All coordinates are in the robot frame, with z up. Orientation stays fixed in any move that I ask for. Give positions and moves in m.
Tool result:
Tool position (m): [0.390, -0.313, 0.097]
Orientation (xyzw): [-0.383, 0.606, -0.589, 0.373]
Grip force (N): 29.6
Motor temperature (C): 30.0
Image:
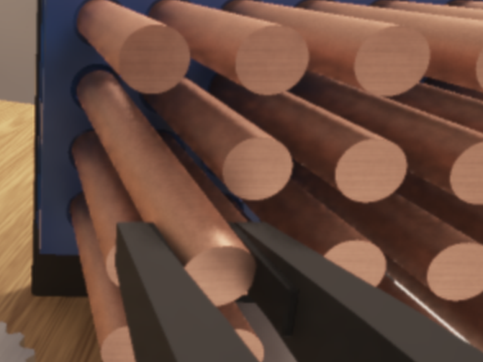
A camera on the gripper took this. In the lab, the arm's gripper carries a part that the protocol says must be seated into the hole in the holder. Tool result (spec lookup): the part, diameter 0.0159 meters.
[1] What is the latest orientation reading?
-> [-0.383, 0.606, -0.589, 0.373]

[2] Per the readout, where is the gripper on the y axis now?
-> -0.313
